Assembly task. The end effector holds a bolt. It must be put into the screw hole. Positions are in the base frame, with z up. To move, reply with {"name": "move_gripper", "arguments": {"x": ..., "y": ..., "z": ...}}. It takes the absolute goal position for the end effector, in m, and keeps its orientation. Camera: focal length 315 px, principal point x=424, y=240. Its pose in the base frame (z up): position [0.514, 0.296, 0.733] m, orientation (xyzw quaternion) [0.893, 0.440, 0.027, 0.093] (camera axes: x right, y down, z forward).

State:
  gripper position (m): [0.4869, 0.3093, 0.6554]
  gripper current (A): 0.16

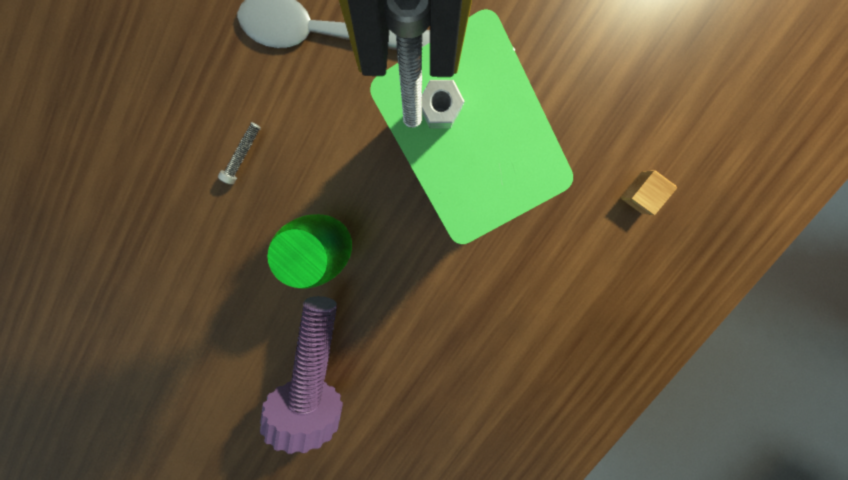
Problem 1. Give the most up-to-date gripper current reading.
0.16 A
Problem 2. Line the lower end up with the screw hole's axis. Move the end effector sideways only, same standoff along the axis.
{"name": "move_gripper", "arguments": {"x": 0.4879, "y": 0.3200, "z": 0.6554}}
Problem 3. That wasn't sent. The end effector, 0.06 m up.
{"name": "move_gripper", "arguments": {"x": 0.4869, "y": 0.3093, "z": 0.7154}}
